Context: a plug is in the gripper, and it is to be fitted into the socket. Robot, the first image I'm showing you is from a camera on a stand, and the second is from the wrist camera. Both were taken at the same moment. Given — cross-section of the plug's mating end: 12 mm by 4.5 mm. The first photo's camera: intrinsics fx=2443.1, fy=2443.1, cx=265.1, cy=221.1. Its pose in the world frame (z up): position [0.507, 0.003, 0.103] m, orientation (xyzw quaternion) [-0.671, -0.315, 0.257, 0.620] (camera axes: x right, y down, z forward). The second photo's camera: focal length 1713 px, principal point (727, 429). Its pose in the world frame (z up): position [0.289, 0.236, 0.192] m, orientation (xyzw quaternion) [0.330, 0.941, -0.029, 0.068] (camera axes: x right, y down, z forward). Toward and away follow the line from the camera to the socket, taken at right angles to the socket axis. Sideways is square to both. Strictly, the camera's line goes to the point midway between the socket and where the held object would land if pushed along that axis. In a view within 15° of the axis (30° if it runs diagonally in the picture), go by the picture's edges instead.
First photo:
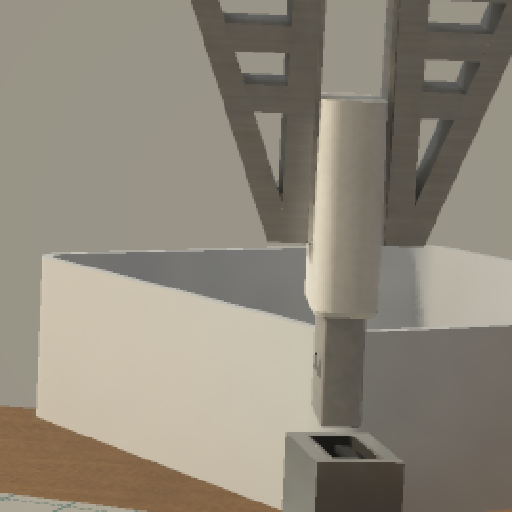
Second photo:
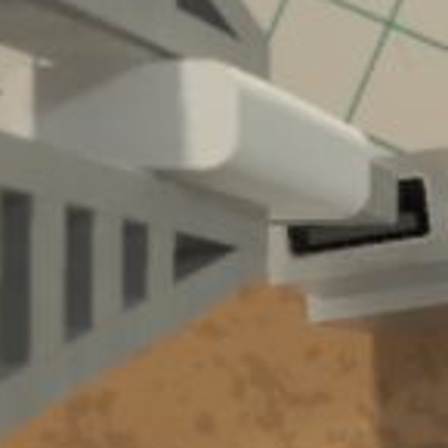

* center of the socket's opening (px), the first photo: (343, 446)
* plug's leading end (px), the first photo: (335, 416)
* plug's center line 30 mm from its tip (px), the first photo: (347, 142)
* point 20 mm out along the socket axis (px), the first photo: (352, 265)
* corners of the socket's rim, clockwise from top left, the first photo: (308, 435), (353, 436), (380, 458), (332, 458)
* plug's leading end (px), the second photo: (329, 198)
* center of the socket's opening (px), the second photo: (356, 216)
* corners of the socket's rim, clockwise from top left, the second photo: (283, 198), (424, 175), (431, 235), (290, 257)
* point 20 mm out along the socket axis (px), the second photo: (259, 181)
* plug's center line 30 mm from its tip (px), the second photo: (154, 130)
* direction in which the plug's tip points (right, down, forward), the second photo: [0.15, 0.02, 0.99]
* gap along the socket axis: 3.5 mm
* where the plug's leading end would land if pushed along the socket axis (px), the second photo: (344, 204)
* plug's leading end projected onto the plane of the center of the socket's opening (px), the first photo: (334, 448)

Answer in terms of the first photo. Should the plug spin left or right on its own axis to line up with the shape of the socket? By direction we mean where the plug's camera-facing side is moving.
right

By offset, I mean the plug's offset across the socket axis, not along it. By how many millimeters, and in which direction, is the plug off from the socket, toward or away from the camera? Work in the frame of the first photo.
1.2 mm toward the camera

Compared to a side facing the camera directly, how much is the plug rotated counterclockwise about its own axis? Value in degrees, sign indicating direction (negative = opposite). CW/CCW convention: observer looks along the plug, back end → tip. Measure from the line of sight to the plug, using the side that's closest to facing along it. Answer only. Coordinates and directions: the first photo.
5

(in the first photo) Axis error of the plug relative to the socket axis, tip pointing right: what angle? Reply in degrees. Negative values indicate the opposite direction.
0

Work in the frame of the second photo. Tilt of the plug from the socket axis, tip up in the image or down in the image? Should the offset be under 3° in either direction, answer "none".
none
